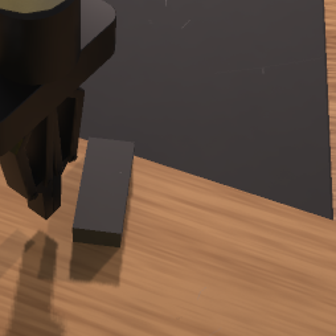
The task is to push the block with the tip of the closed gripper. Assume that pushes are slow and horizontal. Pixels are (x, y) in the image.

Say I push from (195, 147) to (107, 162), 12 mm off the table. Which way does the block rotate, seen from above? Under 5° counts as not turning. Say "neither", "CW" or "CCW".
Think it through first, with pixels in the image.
In the image, it goes mostly left.
The center of mass is at (104, 191).
The push's line passes above the center of mass.
Pushing left, above the center of mass, turns it counterclockwise.
Answer: CCW
